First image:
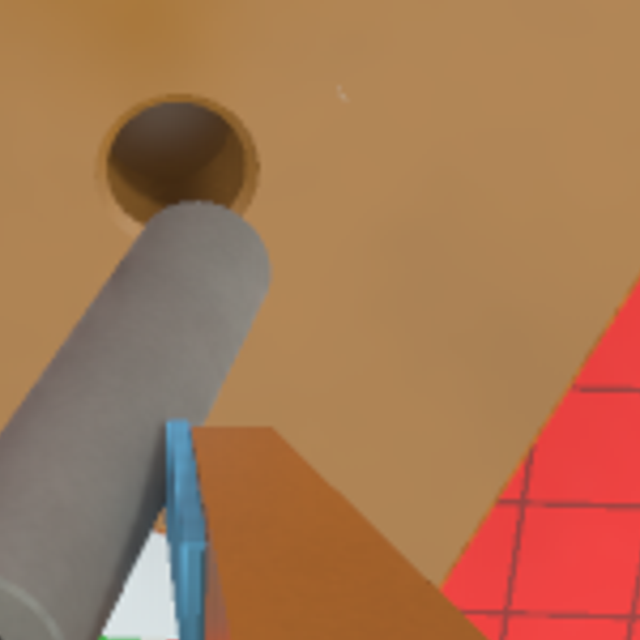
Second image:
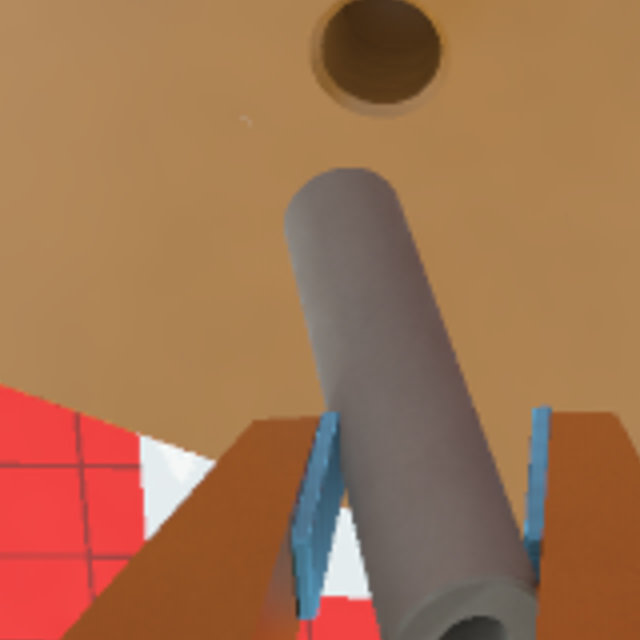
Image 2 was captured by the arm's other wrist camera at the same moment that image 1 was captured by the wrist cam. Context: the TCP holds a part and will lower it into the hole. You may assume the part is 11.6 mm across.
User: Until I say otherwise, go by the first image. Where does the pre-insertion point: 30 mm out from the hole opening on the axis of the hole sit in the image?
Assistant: (200, 297)
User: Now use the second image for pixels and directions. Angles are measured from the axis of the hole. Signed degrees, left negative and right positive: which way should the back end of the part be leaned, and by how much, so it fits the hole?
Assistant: -16°
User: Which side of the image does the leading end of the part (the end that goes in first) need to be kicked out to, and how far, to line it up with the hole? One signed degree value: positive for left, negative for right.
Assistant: -16°
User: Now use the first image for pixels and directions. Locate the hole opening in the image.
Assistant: (177, 172)
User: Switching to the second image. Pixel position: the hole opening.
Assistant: (379, 54)
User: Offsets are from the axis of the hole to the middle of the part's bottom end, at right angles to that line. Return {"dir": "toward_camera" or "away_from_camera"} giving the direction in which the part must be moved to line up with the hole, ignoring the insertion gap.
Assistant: {"dir": "toward_camera"}
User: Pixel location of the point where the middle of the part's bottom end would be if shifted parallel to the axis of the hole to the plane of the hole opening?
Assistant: (382, 80)
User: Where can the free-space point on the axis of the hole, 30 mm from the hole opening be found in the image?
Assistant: (341, 184)
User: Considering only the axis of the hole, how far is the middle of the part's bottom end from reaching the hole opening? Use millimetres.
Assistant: 31.2 mm
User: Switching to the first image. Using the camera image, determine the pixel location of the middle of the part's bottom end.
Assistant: (201, 267)
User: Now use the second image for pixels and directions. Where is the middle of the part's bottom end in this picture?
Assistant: (342, 219)
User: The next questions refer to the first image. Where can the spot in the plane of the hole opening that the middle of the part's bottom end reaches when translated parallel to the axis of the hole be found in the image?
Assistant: (177, 141)
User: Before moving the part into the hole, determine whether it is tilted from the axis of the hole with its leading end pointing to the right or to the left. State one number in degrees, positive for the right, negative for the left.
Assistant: 16
